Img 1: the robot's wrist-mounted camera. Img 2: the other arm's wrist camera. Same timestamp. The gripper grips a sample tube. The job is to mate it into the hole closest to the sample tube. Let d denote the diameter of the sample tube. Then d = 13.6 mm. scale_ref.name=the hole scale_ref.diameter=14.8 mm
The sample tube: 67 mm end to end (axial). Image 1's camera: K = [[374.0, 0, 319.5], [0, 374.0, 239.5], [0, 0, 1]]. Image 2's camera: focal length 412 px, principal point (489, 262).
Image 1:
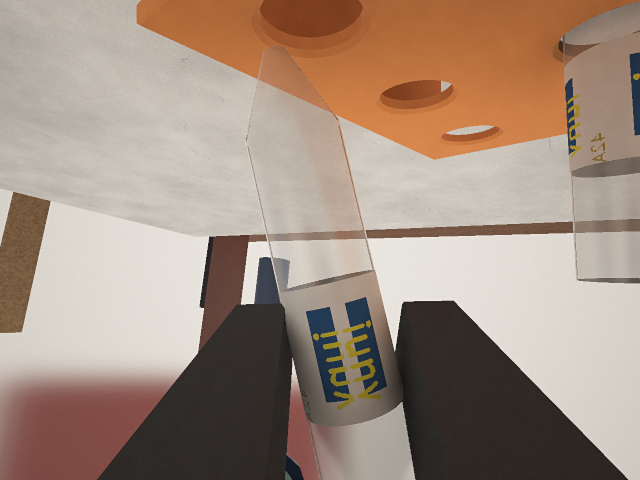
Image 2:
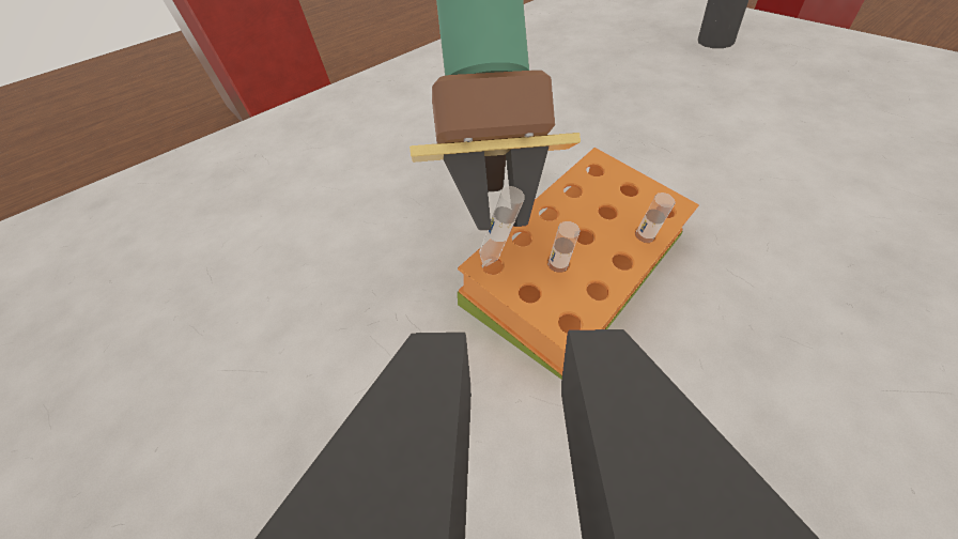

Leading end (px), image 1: (274, 52)
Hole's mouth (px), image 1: (311, 26)
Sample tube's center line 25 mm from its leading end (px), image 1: (313, 221)
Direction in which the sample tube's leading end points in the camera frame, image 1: [-0.22, -0.97, 0.06]
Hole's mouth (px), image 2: (492, 264)
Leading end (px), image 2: (485, 264)
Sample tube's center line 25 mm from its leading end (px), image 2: (494, 241)
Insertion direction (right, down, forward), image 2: [-0.04, 0.57, 0.82]
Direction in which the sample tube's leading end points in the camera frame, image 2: [-0.24, 0.58, 0.78]
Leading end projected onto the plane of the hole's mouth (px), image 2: (485, 267)
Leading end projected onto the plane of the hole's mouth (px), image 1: (273, 32)
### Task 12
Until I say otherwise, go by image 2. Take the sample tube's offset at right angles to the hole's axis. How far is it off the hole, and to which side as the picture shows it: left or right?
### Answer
5.1 mm to the left
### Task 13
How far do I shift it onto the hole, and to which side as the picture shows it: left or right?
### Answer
5.1 mm to the right
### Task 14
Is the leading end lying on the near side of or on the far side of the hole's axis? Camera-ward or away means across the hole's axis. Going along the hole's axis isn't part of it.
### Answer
Near side
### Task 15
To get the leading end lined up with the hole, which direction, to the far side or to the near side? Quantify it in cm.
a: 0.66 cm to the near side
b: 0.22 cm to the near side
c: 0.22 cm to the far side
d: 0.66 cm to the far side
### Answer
c
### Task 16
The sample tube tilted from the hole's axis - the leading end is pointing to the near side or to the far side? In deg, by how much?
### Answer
3 deg to the near side
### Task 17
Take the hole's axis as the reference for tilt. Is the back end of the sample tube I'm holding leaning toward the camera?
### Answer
No.
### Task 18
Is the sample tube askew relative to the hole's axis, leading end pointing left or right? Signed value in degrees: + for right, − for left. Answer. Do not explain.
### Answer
-11
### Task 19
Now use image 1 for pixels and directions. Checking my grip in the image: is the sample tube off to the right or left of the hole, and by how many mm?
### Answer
Left, 5.4 mm
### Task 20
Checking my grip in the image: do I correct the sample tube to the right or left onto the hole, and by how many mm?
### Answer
Right, 5.4 mm
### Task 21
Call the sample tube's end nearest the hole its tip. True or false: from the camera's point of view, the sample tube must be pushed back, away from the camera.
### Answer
False
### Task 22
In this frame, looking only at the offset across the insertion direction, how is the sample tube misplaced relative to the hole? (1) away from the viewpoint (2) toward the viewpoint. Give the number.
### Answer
1
